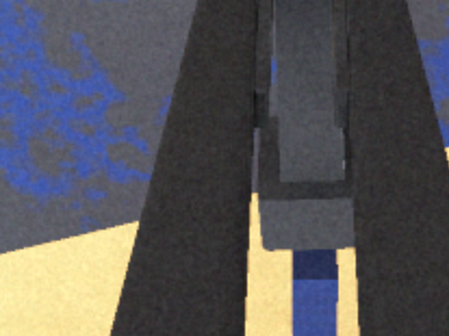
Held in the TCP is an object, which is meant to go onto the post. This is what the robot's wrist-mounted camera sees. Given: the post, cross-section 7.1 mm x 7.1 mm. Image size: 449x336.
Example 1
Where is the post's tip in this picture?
(314, 260)
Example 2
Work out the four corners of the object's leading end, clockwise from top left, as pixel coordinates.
(264, 166), (365, 163), (370, 249), (261, 252)
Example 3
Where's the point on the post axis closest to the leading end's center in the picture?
(315, 205)
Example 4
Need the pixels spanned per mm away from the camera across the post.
5.4
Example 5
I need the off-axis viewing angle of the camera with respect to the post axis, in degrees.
39°
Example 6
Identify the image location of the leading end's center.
(315, 206)
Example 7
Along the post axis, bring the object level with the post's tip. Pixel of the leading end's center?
(314, 261)
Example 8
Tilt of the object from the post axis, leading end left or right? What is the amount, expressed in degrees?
right, 3°
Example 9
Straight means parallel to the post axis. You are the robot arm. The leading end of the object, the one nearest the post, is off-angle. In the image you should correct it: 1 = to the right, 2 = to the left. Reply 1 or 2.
2
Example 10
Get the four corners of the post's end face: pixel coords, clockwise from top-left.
(292, 241), (337, 241), (338, 279), (291, 279)
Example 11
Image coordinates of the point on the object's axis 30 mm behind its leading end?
(306, 57)
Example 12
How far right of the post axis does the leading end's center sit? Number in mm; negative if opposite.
0
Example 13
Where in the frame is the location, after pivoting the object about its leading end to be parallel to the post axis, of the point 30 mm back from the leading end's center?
(316, 53)
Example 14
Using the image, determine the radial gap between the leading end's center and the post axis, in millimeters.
0 mm
